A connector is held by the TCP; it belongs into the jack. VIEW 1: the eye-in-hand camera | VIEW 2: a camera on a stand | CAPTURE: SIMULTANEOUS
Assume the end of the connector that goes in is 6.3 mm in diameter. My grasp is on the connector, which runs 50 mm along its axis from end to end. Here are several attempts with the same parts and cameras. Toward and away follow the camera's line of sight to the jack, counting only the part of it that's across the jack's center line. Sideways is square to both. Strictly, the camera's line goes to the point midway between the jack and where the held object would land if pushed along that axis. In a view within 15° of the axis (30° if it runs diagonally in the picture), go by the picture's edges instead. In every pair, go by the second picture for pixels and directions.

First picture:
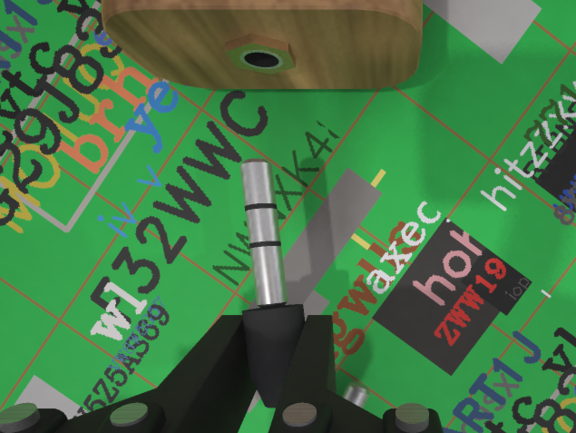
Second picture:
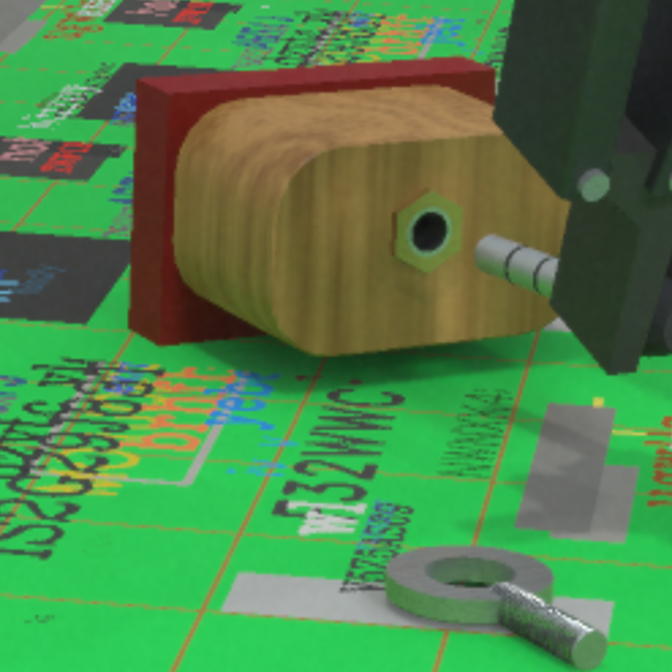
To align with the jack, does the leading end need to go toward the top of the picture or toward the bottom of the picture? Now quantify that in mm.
Down, 0.9 mm

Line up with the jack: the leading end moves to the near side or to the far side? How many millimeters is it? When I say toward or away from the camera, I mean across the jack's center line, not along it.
Far side, 2.0 mm
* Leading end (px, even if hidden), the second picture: (486, 252)

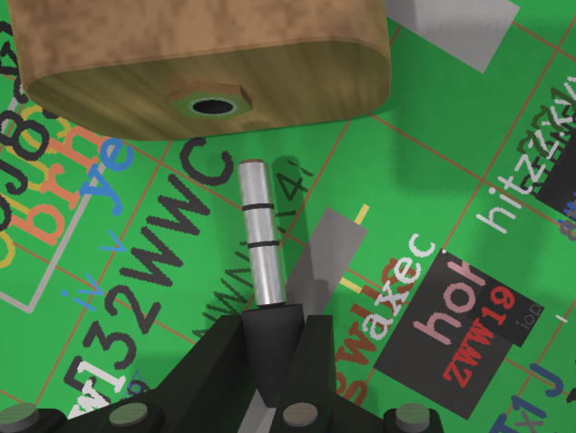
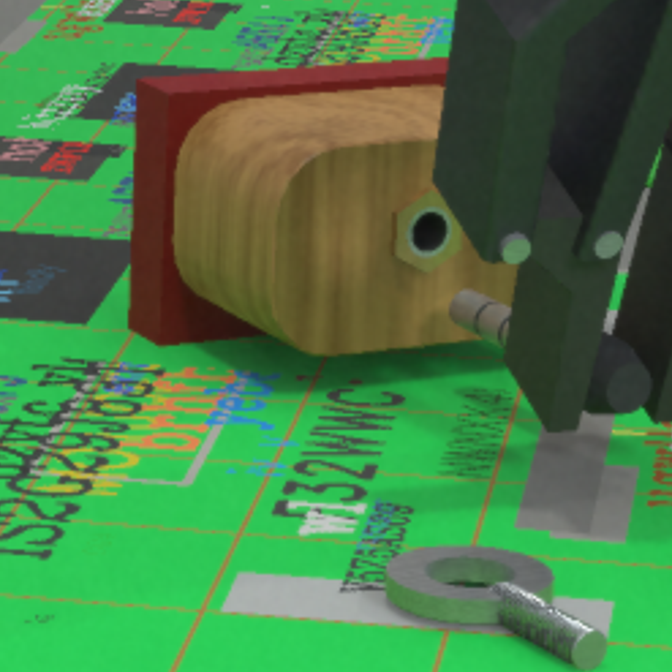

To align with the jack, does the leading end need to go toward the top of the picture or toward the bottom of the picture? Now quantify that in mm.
Up, 8.6 mm

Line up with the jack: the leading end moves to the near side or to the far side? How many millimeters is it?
Near side, 7.5 mm
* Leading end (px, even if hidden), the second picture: (462, 306)

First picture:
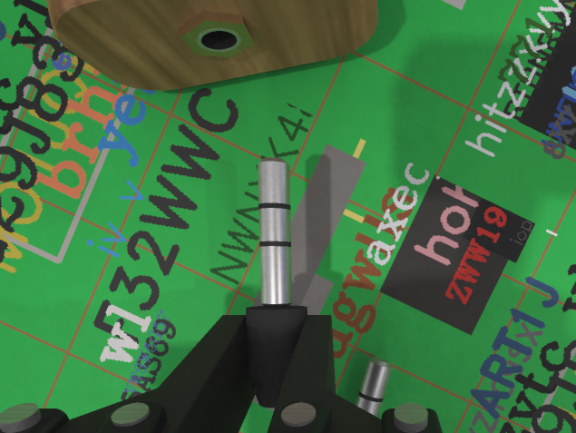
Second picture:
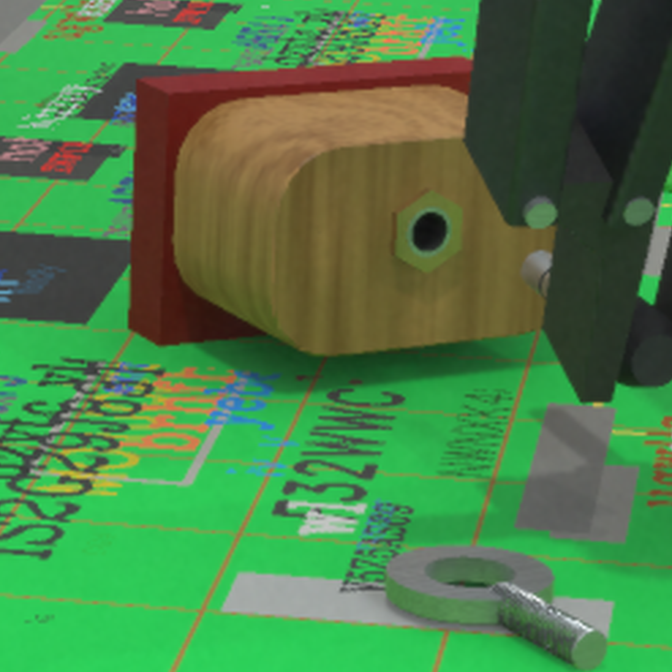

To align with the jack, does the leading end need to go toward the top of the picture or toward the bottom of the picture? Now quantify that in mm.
Down, 2.1 mm

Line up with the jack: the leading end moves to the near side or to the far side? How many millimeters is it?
Near side, 5.4 mm
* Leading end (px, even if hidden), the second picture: (537, 268)

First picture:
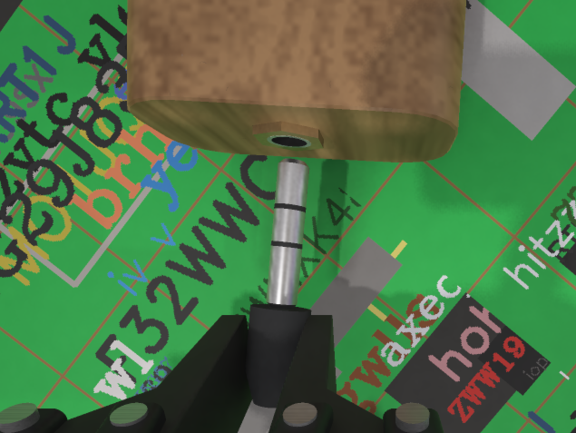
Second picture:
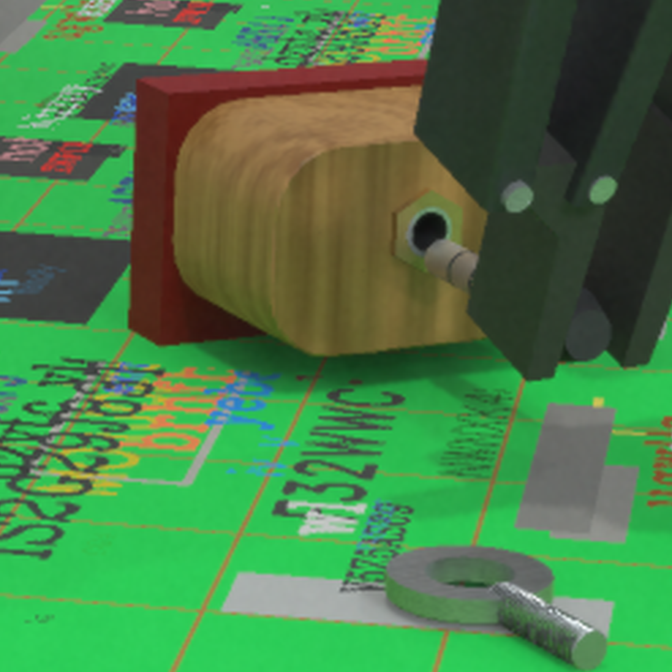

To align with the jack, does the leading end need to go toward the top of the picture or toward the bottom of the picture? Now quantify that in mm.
Up, 3.0 mm

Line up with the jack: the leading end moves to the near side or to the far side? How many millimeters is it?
Near side, 1.9 mm
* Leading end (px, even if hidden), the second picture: (439, 256)

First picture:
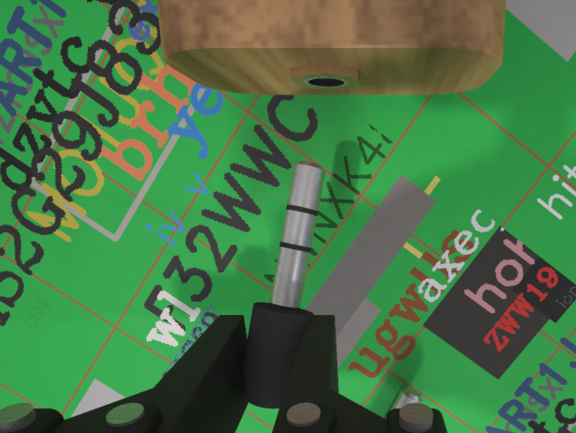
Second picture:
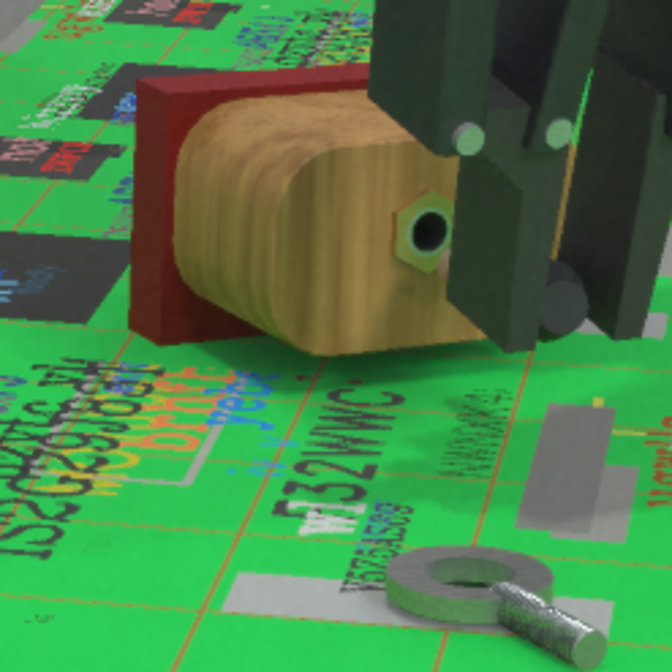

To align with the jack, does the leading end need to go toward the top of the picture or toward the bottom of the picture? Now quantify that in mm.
Up, 3.2 mm

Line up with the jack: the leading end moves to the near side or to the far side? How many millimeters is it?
Far side, 2.7 mm
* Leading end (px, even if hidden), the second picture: (453, 265)
